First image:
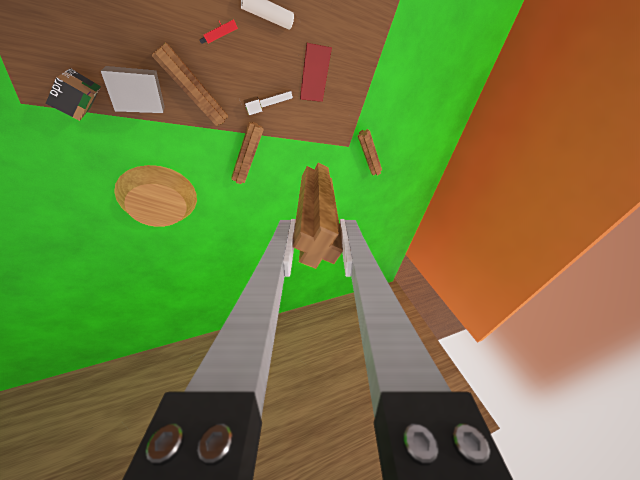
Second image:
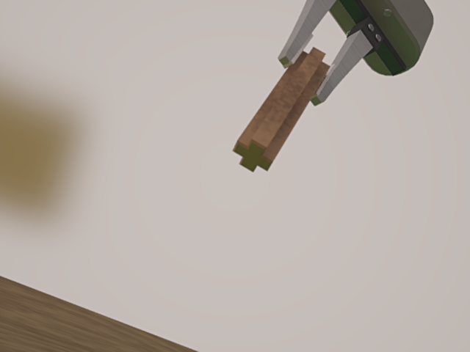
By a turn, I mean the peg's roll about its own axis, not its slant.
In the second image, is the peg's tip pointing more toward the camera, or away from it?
toward

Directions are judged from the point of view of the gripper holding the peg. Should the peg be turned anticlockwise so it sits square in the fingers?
yes

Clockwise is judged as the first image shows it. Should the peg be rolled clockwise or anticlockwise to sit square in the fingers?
anticlockwise
